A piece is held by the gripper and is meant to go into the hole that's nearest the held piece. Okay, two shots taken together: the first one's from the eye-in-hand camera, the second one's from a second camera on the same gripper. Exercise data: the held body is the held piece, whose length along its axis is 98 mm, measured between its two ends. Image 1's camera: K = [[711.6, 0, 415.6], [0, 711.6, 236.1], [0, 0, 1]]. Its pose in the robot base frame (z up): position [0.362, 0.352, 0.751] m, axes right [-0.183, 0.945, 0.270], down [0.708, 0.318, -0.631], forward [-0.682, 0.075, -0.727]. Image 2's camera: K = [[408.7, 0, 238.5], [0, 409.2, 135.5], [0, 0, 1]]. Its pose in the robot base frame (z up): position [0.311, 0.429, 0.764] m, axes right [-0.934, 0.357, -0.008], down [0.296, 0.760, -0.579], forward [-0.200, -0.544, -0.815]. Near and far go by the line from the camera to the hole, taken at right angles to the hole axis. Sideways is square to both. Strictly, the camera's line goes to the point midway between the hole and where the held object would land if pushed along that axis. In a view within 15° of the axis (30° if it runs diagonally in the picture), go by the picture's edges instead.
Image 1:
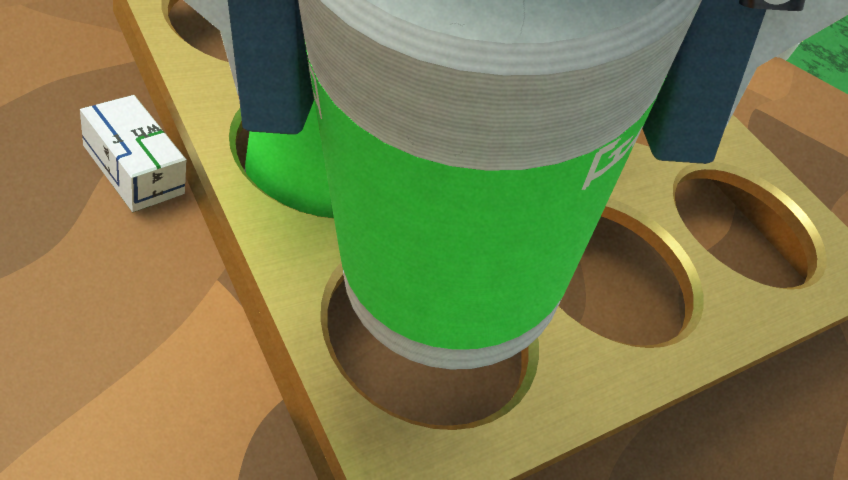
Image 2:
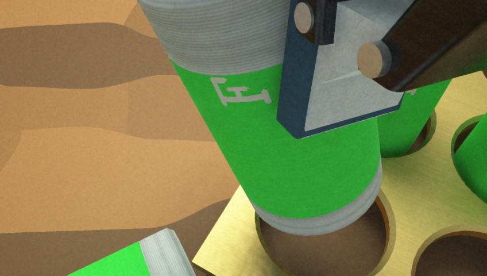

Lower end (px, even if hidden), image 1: (453,267)
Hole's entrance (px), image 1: (433,323)
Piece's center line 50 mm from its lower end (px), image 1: (473,116)
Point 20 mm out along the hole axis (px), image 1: (458,276)
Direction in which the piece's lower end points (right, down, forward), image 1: [-0.02, 0.49, 0.87]
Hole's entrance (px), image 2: (324,216)
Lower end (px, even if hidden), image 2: (312,177)
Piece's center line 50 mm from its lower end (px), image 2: (276,68)
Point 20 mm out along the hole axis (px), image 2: (333,194)
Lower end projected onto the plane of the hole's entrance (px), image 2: (301,216)
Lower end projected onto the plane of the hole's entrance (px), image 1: (412,346)
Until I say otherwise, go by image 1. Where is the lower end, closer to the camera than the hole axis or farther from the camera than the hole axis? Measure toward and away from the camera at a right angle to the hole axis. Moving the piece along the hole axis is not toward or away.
Closer
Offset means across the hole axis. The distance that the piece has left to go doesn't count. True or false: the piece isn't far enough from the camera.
True
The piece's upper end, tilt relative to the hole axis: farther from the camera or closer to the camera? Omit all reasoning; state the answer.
Closer
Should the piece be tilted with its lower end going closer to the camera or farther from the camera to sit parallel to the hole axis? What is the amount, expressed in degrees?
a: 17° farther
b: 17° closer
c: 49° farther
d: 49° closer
b
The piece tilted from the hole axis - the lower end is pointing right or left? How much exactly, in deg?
Right, 9°
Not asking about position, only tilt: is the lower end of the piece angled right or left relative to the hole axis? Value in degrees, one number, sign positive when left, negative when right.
-9
